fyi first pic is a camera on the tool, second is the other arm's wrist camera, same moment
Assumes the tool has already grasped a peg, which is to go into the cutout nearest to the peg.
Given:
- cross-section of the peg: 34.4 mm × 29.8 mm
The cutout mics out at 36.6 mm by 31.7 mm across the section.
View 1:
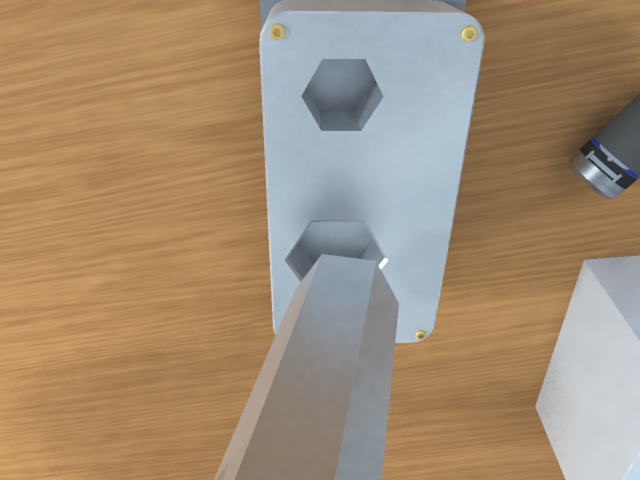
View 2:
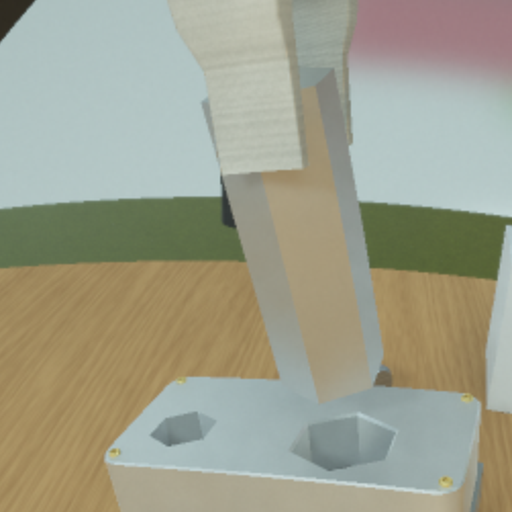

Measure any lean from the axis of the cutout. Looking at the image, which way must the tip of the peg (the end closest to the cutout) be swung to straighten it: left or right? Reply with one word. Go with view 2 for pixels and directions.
left
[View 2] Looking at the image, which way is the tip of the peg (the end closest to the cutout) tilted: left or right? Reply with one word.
right
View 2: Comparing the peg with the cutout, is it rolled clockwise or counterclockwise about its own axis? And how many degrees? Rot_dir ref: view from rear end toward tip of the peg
clockwise, 1°
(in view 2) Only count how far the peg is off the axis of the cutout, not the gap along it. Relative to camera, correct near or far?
Near
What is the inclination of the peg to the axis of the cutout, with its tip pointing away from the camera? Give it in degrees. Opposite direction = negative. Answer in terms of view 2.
11
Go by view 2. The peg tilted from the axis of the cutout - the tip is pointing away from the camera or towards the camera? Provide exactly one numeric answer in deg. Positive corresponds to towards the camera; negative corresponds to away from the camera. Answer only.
-11
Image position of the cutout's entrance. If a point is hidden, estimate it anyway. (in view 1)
[336, 259]
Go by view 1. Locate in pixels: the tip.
[346, 296]
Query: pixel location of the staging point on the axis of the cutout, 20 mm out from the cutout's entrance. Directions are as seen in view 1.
[339, 292]
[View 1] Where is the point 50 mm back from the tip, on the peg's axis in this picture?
[315, 414]
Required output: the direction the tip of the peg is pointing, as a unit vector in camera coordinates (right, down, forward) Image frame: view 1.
[0.19, -0.47, 0.86]
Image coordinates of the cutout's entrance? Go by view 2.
[344, 439]
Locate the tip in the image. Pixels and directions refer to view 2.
[333, 369]
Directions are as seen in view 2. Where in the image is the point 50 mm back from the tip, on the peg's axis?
[302, 232]
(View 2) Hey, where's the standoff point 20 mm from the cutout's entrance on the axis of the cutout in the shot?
[340, 386]
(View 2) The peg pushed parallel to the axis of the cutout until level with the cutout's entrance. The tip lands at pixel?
[338, 436]
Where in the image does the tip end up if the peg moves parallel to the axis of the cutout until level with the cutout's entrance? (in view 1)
[341, 254]
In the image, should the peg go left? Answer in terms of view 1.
Yes
